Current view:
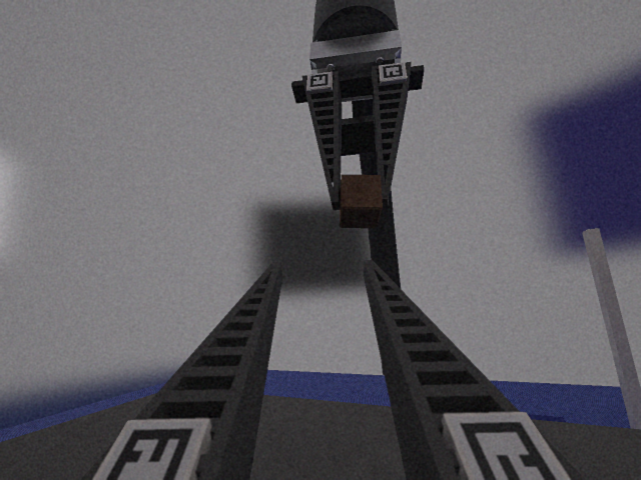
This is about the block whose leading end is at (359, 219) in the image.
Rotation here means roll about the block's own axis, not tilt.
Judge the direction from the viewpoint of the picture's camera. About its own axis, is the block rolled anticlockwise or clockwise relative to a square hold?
Clockwise
